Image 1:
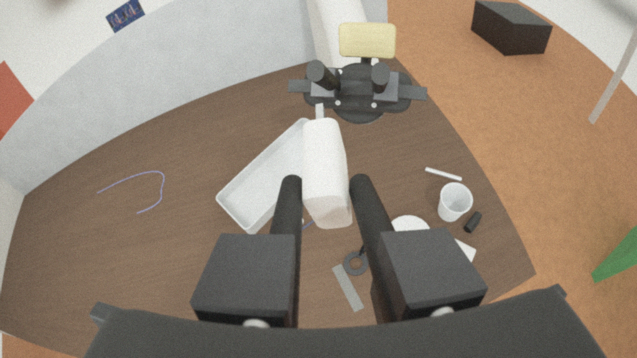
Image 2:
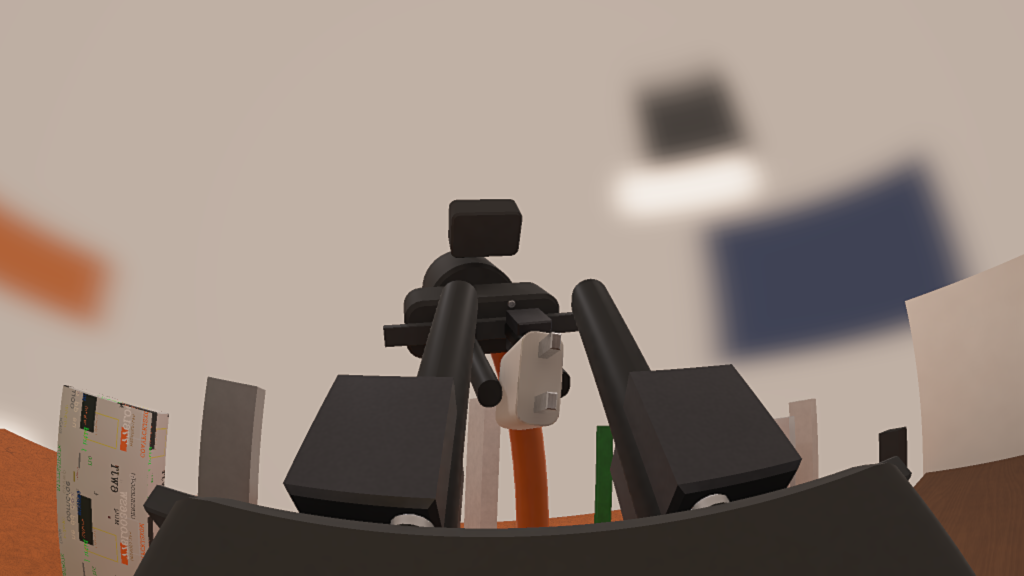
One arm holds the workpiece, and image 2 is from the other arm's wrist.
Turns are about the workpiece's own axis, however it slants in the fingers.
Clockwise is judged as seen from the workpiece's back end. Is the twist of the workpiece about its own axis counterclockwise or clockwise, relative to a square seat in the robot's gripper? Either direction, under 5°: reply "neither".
Counterclockwise
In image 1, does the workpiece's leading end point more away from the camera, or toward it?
Away
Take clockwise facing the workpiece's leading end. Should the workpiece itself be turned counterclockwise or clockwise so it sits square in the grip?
Counterclockwise
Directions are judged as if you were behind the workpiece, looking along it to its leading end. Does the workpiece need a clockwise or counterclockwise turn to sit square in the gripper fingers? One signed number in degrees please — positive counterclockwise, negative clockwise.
-14
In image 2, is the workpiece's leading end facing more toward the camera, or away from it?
Toward
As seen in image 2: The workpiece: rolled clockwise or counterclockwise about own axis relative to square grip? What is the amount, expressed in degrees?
Clockwise, 14°
